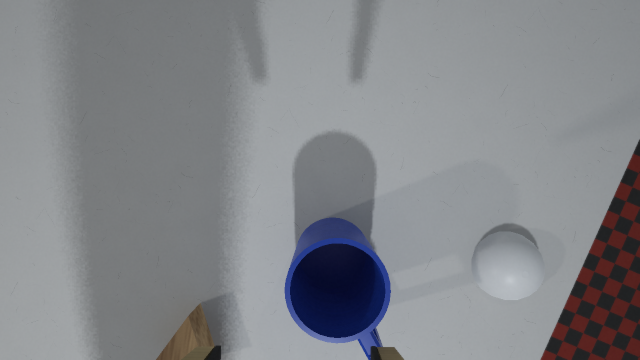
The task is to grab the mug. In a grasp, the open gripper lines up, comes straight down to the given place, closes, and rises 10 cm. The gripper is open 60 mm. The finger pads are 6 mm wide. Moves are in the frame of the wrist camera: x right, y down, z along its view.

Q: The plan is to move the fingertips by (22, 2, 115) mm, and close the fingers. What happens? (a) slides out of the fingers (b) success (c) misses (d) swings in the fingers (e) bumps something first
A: e

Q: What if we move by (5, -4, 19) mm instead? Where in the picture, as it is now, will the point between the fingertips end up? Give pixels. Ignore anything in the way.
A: (309, 321)
